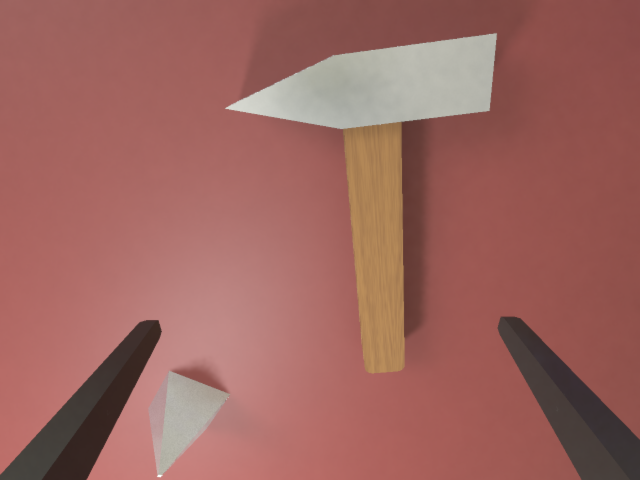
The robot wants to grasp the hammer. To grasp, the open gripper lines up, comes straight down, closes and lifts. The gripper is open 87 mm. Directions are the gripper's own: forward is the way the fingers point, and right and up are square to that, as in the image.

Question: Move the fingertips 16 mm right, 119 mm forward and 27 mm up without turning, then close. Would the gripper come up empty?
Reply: No
